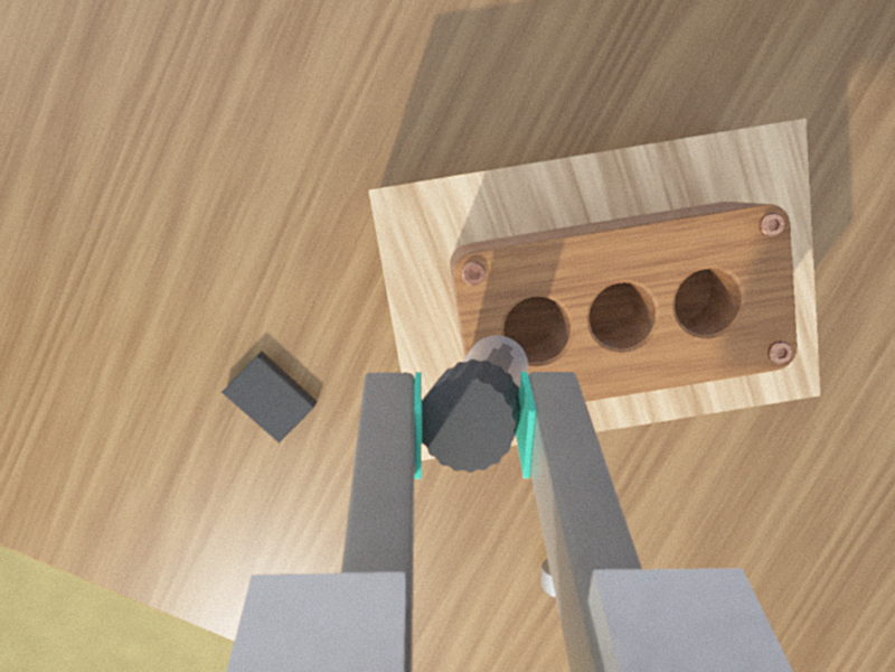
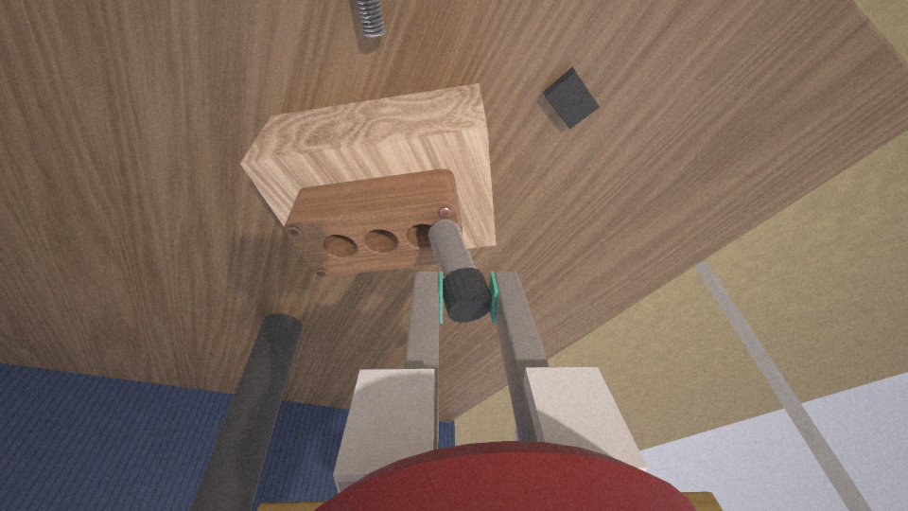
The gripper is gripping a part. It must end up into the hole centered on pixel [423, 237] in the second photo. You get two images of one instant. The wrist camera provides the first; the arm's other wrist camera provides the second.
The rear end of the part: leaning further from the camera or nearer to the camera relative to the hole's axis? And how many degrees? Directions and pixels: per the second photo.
nearer, 1°

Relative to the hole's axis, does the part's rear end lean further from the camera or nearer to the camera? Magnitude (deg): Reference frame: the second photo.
nearer, 1°

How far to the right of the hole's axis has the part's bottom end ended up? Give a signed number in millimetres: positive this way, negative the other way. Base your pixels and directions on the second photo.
11

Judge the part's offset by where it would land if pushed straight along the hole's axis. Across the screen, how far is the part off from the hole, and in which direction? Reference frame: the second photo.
11 mm to the right

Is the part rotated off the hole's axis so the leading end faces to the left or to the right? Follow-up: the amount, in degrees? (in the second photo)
left, 13°

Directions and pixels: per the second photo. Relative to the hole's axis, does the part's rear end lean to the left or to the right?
right

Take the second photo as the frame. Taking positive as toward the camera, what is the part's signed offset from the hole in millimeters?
+9 mm

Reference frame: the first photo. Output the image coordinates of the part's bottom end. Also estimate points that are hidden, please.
[497, 364]

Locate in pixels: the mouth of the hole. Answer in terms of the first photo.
[537, 330]

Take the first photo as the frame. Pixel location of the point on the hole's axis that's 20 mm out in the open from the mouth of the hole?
[550, 346]

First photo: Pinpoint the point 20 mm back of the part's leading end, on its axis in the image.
[486, 384]

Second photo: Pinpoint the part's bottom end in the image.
[443, 230]

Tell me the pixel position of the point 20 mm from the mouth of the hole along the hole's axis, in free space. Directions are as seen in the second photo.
[421, 265]

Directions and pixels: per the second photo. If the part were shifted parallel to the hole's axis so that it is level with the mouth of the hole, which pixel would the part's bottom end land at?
[443, 225]

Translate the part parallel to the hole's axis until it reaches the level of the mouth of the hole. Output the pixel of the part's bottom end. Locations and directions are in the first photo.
[496, 361]
